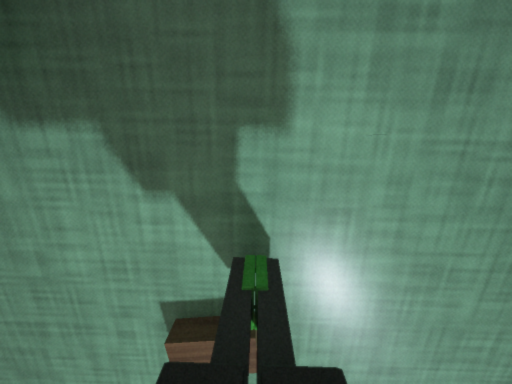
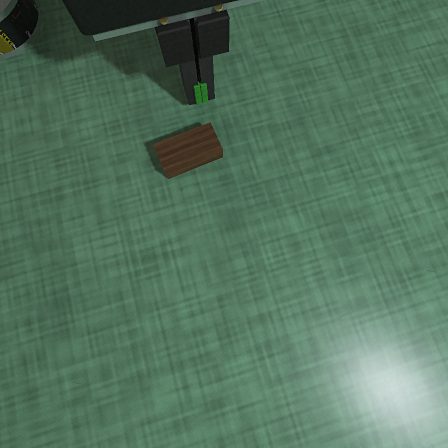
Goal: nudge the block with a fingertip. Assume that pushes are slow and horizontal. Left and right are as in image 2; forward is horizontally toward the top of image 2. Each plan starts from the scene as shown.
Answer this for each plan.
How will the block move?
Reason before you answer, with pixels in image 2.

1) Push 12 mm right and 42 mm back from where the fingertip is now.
Center of mass: [189, 151]
Path: [199, 92] to [212, 134]
Looking along the push, its line passes 24 mm left of the center of mass.
Pushing on the left turns it clockwise.
Answer: It slides, and turns clockwise by about 25° (seen from above).

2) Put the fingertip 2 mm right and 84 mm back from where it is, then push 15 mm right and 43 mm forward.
Center of mass: [189, 151]
Path: [199, 180] to [217, 133]
Looking along the push, its line passes 18 mm right of the center of mass.
Pushing on the right turns it counterclockwise.
Answer: It slides, and turns counterclockwise by about 30° (seen from above).
